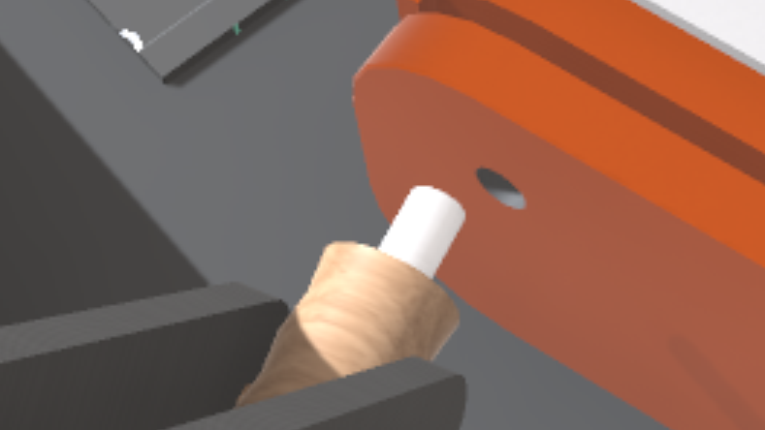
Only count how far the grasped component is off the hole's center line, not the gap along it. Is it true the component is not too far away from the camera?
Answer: Yes
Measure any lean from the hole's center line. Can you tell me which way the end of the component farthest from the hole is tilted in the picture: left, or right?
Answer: Right
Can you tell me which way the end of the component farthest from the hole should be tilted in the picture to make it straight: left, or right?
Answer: Left
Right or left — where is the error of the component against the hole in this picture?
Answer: Left
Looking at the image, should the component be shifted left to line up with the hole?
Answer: No
